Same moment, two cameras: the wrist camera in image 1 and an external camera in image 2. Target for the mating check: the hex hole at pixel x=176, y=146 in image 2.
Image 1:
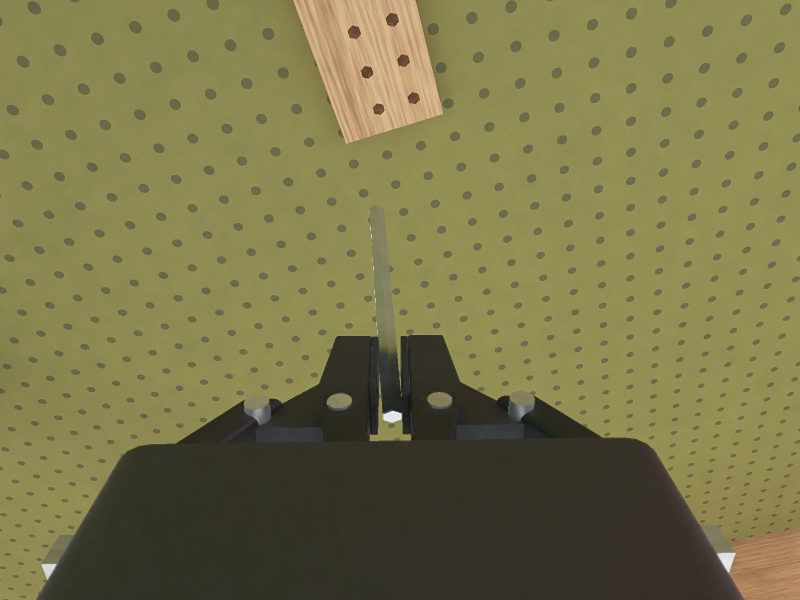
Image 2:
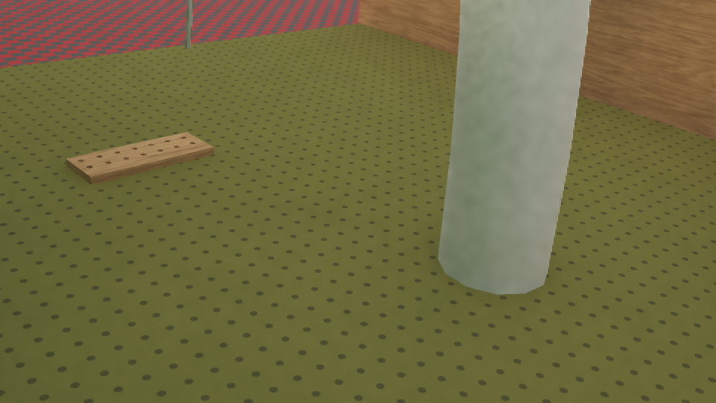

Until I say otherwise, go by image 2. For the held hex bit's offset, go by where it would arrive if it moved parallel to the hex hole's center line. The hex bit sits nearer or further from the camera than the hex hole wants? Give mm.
Further, 1.6 mm.

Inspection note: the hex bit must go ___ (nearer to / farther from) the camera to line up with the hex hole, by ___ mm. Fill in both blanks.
Nearer to, 1.6 mm

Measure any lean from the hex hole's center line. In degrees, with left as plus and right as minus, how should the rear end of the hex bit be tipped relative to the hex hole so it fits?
+4°

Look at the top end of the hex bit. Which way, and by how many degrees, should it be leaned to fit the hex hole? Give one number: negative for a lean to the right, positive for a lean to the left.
+4°

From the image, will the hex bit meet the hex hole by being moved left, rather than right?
Yes

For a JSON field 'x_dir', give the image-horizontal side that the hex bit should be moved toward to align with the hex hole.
left
